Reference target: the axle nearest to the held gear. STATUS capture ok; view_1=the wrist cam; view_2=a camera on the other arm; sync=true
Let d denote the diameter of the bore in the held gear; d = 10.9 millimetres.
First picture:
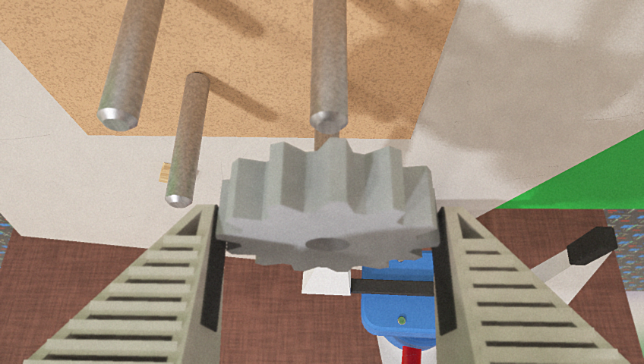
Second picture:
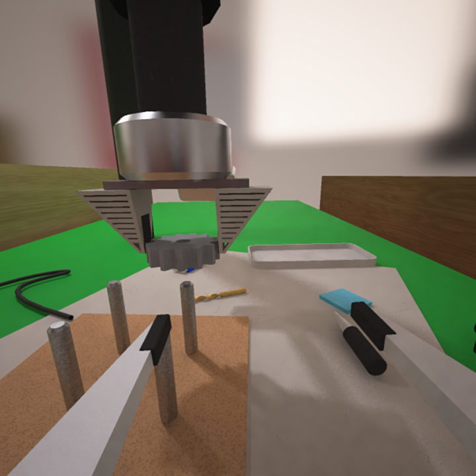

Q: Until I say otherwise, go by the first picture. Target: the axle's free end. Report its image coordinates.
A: (328, 127)

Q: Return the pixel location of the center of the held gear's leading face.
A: (327, 192)

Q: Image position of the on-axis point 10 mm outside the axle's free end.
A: (328, 160)

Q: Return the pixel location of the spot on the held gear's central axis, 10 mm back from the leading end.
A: (327, 229)

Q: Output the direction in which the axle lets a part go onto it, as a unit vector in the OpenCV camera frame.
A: [0.02, -0.91, 0.42]

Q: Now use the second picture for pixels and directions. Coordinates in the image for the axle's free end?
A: (186, 282)

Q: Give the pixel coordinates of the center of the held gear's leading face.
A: (184, 259)

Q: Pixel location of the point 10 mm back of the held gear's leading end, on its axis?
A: (183, 246)

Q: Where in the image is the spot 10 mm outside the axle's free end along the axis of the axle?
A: (185, 270)

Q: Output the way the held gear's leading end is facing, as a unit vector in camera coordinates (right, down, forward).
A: [0.02, 0.97, 0.26]

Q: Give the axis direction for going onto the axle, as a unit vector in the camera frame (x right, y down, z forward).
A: [0.02, 0.96, 0.27]

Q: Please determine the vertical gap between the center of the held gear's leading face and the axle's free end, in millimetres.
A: 19.2

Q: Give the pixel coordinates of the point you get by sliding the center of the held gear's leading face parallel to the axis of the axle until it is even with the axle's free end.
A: (186, 282)

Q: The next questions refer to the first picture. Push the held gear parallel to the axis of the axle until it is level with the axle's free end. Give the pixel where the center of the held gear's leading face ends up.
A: (328, 127)
